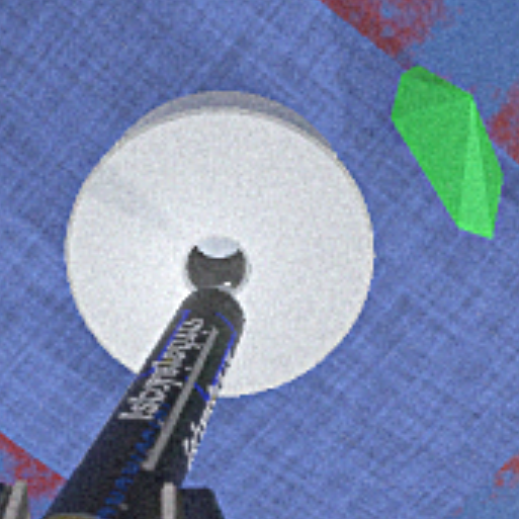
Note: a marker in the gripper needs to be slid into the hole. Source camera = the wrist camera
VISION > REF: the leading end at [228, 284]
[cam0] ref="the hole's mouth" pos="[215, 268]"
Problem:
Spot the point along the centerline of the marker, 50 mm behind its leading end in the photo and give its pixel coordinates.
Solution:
[194, 353]

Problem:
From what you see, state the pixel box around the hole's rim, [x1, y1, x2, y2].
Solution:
[185, 239, 246, 296]

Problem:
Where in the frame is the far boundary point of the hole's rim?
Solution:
[214, 296]

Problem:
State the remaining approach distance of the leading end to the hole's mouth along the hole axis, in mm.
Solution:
Hard to tell from this far: probably 0 to 20 mm. A closer look would settle it.

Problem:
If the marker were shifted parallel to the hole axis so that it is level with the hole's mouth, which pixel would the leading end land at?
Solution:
[228, 272]

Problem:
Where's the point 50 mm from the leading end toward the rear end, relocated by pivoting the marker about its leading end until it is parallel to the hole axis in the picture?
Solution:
[225, 353]

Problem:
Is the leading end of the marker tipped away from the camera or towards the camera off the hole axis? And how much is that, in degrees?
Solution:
towards, 0.7°

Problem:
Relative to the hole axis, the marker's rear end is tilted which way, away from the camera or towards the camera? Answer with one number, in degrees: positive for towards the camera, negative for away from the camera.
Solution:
-0.7

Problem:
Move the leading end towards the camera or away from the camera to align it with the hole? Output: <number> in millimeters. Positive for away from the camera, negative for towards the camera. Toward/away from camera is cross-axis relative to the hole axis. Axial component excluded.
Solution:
-1.1

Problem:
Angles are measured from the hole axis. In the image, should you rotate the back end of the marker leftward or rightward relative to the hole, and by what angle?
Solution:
Rightward, 8.5°
